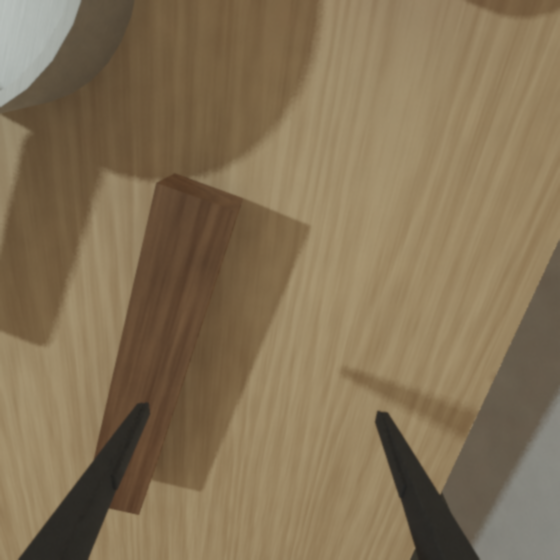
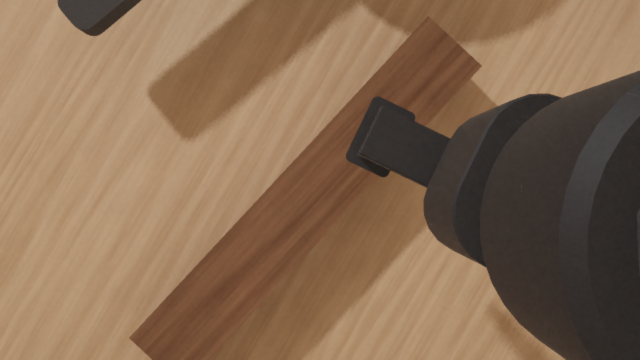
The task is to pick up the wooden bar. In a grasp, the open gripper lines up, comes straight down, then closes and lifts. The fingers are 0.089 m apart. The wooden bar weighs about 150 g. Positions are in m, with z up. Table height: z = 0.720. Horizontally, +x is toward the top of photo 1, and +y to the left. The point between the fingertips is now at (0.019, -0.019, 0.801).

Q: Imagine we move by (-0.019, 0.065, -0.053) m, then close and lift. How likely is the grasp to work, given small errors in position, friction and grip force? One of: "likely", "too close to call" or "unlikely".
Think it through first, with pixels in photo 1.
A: Open fingertips: (66, 365) and (230, 371)
Their height above the table: 0.029 m
Way in: clear.
The fingers overlap it by 0.003 m from their tips.
Width at the pads: 0.039 m
Once gripped, the pads press on it about 15° from head-on.
Weight: about 150 g
Center of mass: (154, 367), 0.009 m horizontally from the middle of where it's gripped
The pads can hold that.
Answer: likely
